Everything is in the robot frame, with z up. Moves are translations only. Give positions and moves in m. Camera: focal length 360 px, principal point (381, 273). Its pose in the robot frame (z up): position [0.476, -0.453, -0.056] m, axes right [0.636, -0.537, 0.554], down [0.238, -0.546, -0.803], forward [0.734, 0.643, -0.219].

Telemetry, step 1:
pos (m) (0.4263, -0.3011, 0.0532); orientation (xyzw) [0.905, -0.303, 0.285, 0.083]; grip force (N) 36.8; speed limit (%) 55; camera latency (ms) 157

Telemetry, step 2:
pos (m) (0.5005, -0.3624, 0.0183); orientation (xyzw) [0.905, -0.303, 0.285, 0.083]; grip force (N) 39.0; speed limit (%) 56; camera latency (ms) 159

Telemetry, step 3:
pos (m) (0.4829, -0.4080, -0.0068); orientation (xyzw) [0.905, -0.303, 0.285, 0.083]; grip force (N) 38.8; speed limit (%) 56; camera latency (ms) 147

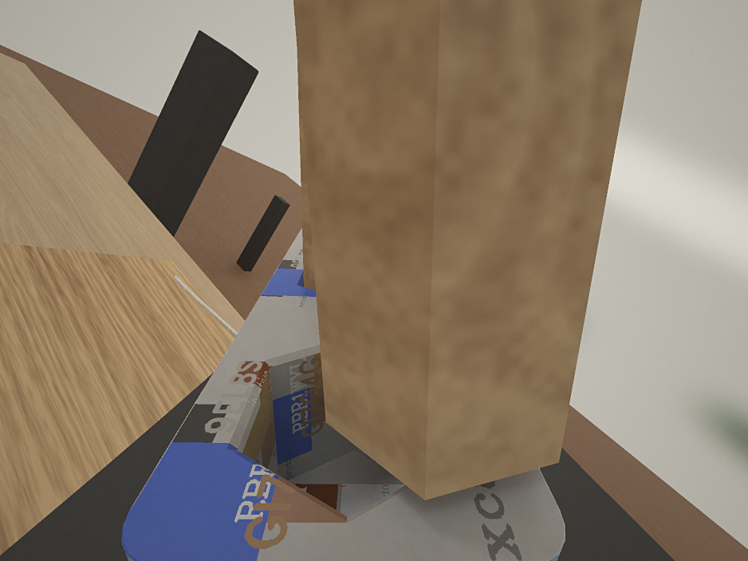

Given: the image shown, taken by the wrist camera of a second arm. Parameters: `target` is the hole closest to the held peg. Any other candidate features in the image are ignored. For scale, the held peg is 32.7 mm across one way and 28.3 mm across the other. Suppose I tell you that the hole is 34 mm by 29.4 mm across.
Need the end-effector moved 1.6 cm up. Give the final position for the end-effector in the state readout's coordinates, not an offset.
(0.4829, -0.4080, 0.0092)

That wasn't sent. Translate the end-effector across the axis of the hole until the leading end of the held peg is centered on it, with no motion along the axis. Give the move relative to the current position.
(-0.0069, 0.0087, -0.0060)

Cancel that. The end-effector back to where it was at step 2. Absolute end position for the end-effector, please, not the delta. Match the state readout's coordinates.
(0.5005, -0.3624, 0.0183)
